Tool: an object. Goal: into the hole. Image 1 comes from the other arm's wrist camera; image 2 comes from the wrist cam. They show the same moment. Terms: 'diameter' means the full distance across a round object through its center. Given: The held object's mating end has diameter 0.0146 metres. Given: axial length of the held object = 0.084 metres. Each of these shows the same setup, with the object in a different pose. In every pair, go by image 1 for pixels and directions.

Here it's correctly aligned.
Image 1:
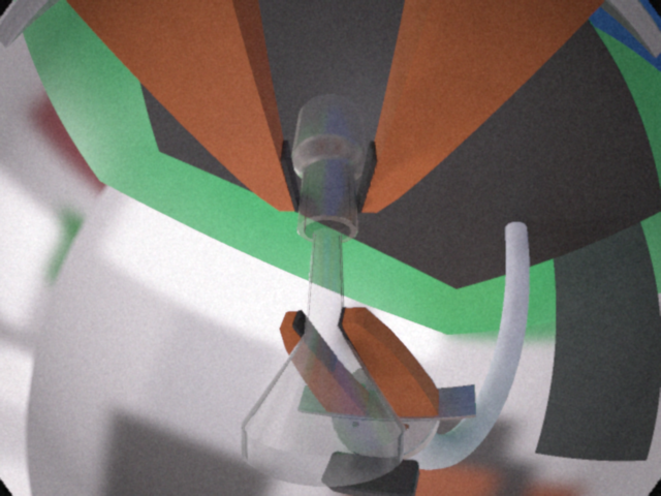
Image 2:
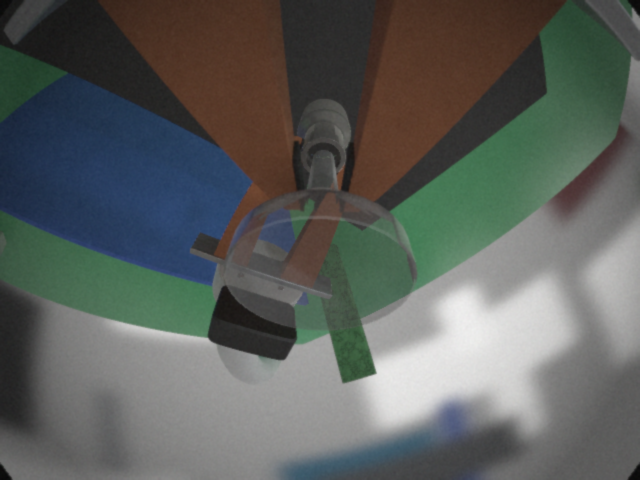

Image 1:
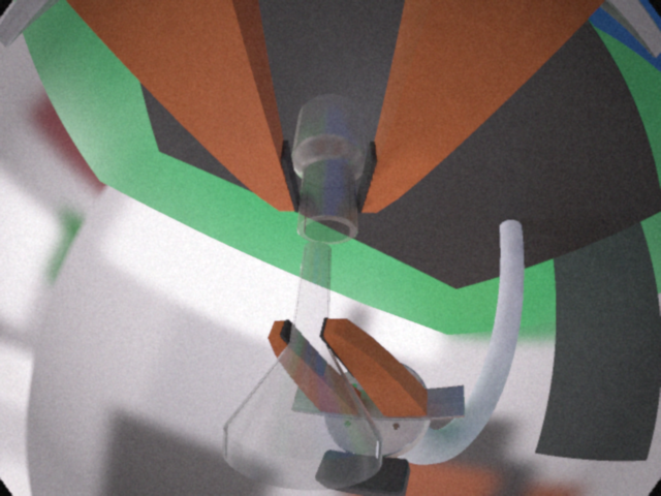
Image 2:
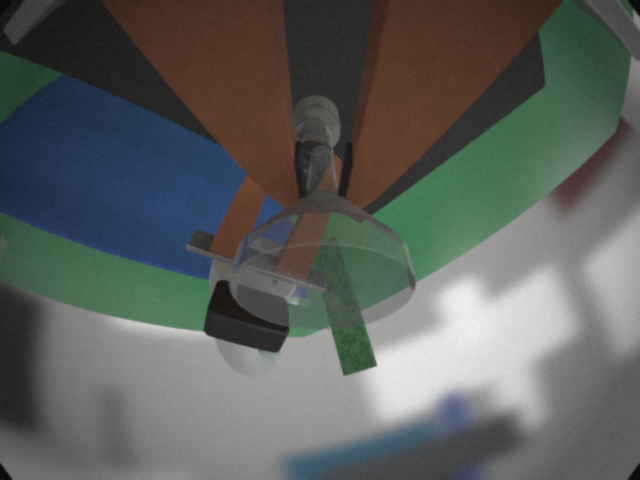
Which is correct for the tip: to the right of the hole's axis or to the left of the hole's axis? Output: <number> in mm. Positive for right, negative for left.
-3.9
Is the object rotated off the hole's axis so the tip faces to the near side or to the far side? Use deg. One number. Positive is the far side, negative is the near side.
2.8
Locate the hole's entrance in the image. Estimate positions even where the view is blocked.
x=327, y=232
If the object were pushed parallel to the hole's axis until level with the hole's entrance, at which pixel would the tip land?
x=318, y=237
